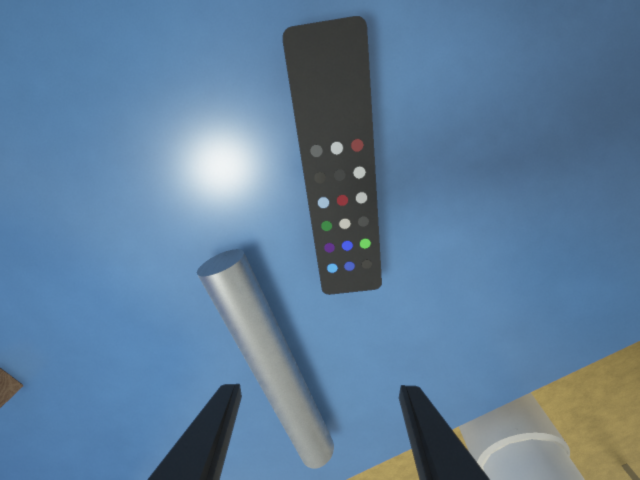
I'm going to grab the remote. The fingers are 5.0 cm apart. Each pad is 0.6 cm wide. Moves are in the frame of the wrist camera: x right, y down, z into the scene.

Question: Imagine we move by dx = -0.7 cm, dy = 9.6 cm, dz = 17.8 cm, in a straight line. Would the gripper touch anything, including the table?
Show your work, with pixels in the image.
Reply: Path of the gripper's tip: (320, 390) to (311, 399)
Height above the table: 13.5 cm to 1.4 cm
After 16.9 cm, a finger hits the steel rod at (279, 398).
Answer: Yes.
